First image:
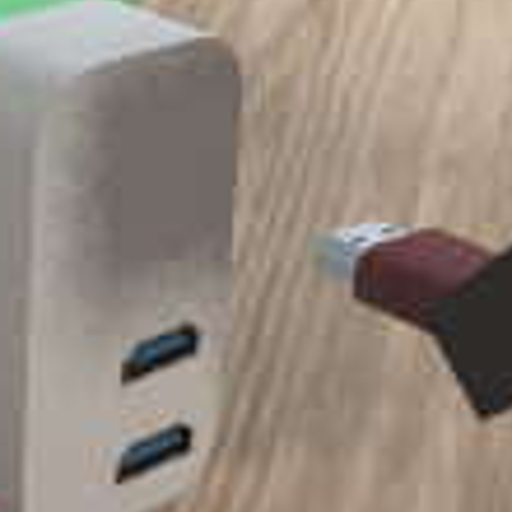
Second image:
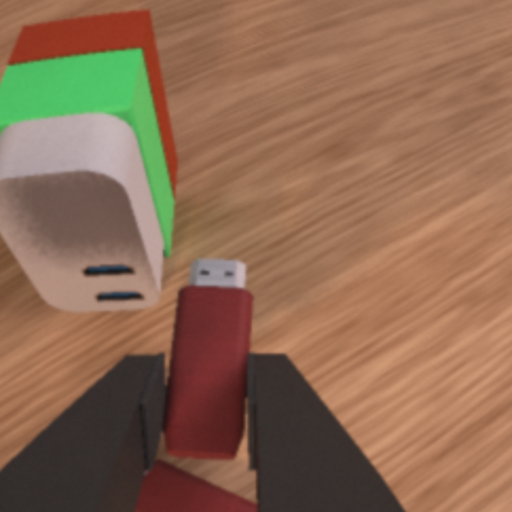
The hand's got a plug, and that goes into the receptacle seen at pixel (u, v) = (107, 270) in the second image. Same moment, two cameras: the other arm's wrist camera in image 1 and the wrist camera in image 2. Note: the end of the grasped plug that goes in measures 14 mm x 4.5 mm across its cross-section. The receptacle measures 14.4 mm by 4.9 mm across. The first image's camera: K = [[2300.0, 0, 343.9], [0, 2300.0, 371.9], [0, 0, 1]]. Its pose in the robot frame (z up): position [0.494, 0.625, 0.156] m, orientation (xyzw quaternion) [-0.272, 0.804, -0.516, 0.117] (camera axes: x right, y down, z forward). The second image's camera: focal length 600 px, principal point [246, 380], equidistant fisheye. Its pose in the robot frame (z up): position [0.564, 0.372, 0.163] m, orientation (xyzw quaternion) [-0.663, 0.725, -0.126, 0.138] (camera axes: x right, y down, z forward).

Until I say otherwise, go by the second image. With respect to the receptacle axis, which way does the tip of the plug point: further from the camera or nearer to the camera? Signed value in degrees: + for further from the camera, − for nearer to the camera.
-1
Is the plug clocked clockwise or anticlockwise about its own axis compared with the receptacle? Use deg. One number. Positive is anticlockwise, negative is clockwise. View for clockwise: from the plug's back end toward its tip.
-2
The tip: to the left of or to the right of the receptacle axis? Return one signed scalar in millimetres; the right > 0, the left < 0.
30
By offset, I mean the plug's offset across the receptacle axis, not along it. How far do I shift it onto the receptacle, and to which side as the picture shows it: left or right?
30 mm to the left
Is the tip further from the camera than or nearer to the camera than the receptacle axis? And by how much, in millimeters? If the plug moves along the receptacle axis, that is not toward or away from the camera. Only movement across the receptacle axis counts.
15 mm nearer
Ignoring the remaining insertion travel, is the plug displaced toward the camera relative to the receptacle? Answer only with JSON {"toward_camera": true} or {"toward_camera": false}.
{"toward_camera": true}
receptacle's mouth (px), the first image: [161, 351]
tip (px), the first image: [347, 241]
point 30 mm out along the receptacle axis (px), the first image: [340, 433]
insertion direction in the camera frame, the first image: [-0.78, -0.34, 0.53]
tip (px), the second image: [218, 263]
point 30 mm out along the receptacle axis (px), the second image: [96, 369]
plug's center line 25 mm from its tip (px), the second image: [210, 352]
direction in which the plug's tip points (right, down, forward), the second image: [0.06, -0.93, 0.36]
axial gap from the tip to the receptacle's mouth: 5 mm
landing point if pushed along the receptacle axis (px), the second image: [219, 248]
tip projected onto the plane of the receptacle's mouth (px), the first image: [321, 230]
